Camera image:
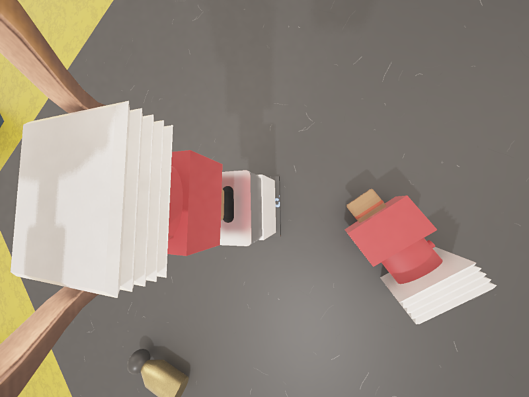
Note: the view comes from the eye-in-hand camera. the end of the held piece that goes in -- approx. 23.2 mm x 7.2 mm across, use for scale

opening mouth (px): [227, 204]
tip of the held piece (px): [219, 204]
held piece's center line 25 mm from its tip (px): [196, 203]
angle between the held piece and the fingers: 5°
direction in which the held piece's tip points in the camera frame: [0.31, 0.06, 0.95]
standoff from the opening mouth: 0.5 mm
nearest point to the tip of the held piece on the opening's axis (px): [227, 204]
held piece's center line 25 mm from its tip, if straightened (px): [196, 205]
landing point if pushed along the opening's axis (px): [219, 204]
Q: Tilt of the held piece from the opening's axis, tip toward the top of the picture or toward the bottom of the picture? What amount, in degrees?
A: down, 2°
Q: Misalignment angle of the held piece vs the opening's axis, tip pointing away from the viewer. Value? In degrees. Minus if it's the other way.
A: -1
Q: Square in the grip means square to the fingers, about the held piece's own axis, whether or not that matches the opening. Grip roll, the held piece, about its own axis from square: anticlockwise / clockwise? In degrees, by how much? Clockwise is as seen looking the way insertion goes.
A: 0°
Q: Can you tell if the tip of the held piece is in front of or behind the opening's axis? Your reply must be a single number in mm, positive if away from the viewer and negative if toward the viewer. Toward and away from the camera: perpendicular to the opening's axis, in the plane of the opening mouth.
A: 6.0
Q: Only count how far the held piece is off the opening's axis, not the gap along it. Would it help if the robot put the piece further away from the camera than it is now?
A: No
